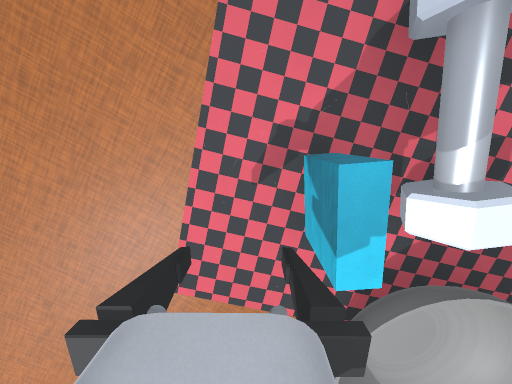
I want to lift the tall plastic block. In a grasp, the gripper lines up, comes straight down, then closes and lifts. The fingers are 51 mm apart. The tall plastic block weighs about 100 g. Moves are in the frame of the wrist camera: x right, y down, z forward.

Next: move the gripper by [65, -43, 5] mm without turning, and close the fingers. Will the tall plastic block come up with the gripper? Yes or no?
Yes
